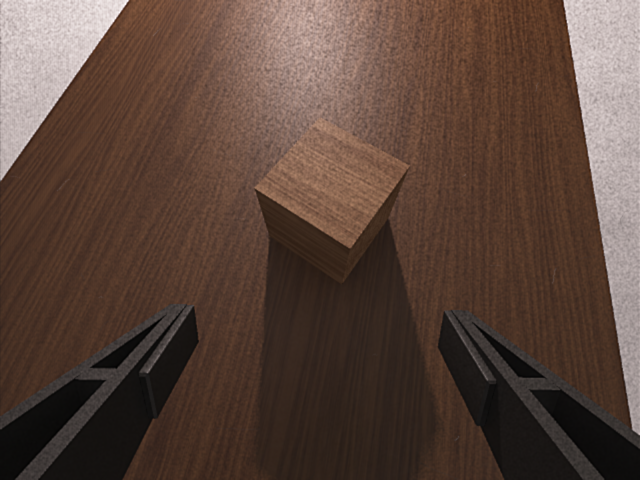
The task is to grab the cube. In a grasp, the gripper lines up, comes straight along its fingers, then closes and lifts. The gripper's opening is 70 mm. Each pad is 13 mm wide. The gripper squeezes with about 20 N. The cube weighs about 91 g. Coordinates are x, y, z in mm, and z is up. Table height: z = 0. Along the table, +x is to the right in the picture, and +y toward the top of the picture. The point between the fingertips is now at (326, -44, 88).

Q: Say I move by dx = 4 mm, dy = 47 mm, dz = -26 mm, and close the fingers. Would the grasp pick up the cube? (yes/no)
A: no

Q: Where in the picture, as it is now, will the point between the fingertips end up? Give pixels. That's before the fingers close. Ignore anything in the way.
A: (327, 221)
